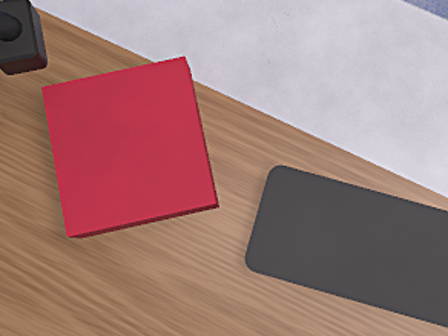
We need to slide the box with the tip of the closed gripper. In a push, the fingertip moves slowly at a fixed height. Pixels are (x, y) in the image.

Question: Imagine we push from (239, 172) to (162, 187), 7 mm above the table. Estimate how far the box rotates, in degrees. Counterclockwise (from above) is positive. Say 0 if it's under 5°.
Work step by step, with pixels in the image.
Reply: In the image, it goes mostly left.
The center of mass is at (132, 148).
The push's line passes below the center of mass.
Pushing left, below the center of mass, turns it clockwise.
Answer: -18
